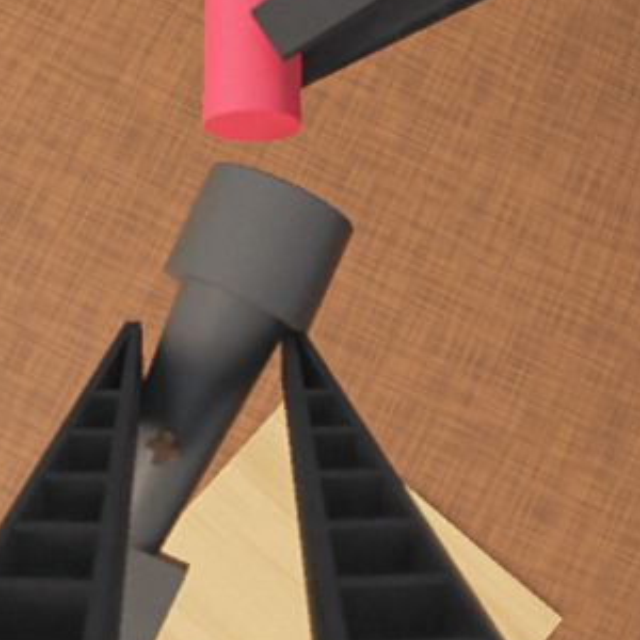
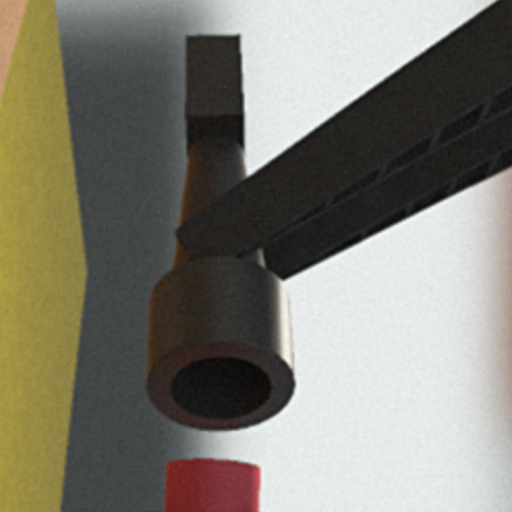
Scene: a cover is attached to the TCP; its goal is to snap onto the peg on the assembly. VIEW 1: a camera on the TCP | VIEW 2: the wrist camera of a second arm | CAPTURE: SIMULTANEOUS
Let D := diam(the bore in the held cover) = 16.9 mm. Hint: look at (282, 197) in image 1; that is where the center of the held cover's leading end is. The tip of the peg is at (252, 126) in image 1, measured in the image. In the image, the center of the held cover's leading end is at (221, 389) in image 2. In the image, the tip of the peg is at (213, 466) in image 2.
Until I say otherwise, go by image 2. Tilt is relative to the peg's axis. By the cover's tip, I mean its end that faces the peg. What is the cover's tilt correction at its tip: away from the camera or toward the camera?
The tip needs 24° away from the camera.
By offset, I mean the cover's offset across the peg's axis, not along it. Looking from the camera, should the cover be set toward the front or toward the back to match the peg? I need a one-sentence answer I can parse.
It should be set toward the back.
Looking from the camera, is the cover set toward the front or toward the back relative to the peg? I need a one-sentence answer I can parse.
It is set toward the front.
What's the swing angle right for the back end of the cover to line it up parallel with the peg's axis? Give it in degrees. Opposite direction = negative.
3
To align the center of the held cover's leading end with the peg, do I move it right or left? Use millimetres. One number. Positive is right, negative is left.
-0.7
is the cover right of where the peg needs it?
yes
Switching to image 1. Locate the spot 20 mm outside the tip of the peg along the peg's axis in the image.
(252, 246)
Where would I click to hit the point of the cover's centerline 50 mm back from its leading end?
(149, 486)
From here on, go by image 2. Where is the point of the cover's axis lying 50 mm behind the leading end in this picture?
(216, 186)
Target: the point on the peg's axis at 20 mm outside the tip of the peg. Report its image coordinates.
(218, 351)
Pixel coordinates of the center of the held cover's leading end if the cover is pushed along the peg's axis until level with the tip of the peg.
(218, 461)
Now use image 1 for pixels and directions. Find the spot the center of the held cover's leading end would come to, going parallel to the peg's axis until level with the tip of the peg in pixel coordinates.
(282, 125)
